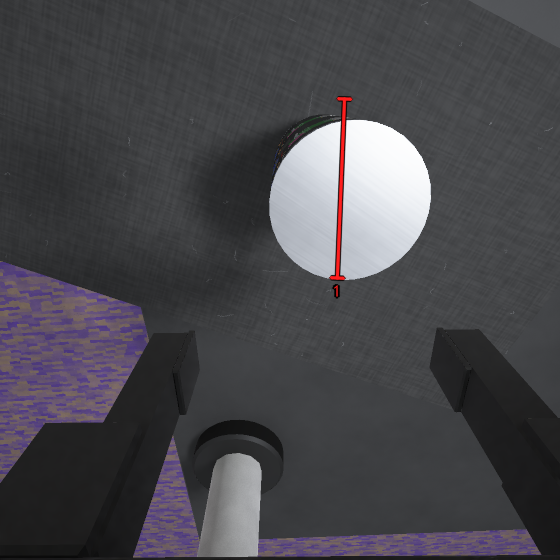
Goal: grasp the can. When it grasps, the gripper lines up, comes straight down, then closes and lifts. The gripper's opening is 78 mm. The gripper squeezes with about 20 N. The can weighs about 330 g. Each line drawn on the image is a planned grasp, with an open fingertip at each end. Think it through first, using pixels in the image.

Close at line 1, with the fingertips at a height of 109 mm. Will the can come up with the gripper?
Open fingertips: (344, 98) and (337, 277)
Way in: clear.
The fingers overlap it by 13 mm from their tips.
Width at the pads: 65 mm
Once gripped, the pads press on it head-on.
Weight: about 330 g
Center of mass: (331, 180), 2 mm horizontally from the middle of where it's gripped
The pads can hold that.
Answer: Yes.
